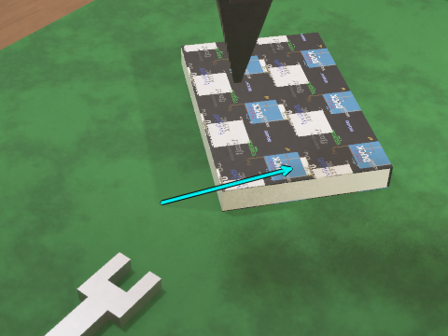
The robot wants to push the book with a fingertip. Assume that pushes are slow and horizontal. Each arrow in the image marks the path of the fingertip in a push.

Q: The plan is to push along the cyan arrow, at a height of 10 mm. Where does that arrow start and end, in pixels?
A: From (162, 202) to (290, 168)

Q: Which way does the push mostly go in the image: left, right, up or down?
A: right

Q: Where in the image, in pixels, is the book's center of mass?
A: (276, 110)

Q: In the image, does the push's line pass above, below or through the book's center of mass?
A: Below it

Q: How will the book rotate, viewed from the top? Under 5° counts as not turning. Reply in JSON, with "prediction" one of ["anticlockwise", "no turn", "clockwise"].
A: {"prediction": "anticlockwise"}
